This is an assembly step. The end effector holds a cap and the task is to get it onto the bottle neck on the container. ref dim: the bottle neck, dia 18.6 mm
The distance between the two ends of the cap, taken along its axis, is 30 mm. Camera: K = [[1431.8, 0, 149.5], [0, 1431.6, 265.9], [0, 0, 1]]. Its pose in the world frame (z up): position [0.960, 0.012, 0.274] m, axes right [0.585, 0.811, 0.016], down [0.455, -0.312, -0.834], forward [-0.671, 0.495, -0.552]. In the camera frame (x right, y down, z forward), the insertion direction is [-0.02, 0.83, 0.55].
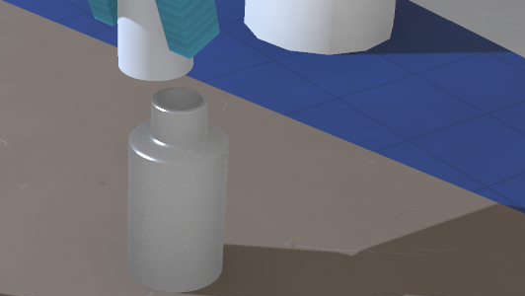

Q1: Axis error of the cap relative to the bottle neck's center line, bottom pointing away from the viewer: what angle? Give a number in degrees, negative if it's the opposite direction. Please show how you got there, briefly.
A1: Bottom at (155, 64)
20 mm back along its center line: (155, 7)
If it were straight, that would be at (156, 7)
The difference has a component of 0.5 px toward the viewer
At about 1.27 px/mm, that's 0.5 / 1.27 = 0.4 mm
Its top leans asin(0.4 / 20) = 1° that way, so its bottom points away from the viewer
Answer: 1
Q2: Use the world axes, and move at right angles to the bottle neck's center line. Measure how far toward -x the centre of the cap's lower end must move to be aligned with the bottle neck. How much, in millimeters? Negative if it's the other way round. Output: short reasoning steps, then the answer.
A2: Move to the right ≈ 8.1 mm, along [0.60, 0.80, 0.00]
Move away from the viewer ≈ -8.2 mm, along [-0.80, 0.60, 0.00]
x: 8.1 × 0.6 + -8.2 × -0.8 = 11.4 mm
Answer: -11.4
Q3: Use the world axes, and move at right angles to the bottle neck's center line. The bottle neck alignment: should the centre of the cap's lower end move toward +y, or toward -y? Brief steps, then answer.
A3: Move to the right ≈ 8.1 mm, along [0.60, 0.80, 0.00]
Move away from the viewer ≈ -8.2 mm, along [-0.80, 0.60, 0.00]
y: 8.1 × 0.8 + -8.2 × 0.6 = 1.6 mm
Answer: +y
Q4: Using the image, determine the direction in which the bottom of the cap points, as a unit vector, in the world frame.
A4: [0.00, 0.02, -1.00]
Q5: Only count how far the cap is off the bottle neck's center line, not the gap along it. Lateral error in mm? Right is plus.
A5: -8.1 mm
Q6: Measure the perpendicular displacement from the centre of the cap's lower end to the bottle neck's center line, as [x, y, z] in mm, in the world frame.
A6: [11.4, 1.5, 0.0]
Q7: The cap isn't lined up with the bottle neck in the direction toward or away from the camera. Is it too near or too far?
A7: Too far
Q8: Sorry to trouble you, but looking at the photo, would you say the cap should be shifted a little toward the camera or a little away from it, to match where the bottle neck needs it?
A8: toward
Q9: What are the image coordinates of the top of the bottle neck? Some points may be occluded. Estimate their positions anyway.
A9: (179, 99)
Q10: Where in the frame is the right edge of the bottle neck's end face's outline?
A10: (208, 100)
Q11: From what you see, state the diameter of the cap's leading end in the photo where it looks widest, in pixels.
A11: 75 px
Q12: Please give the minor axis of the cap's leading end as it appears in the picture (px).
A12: 34 px
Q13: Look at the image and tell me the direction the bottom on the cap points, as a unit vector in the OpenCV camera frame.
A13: [0.00, 0.82, 0.57]
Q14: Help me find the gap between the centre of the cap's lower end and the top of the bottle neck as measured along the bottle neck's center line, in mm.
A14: 8.2 mm
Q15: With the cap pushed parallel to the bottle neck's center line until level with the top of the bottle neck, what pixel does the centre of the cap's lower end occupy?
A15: (155, 87)
